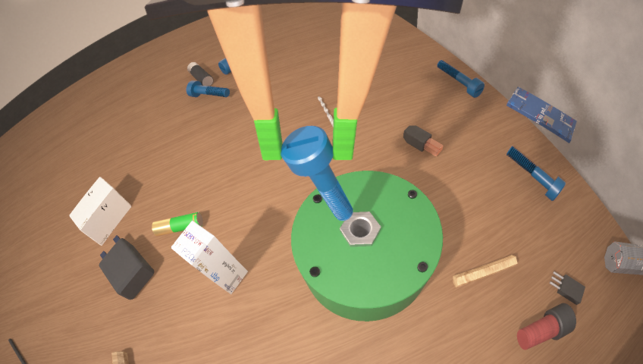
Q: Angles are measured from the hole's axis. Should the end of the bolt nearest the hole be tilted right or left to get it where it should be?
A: left

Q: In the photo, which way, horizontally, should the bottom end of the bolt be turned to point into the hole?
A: Left

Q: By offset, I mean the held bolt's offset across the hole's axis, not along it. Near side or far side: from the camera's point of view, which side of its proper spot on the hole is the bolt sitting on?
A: Far side

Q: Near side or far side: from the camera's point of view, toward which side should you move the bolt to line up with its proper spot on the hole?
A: Near side

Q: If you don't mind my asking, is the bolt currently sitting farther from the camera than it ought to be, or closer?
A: farther

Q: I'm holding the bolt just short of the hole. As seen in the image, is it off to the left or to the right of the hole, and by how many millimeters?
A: To the left, 9.5 mm
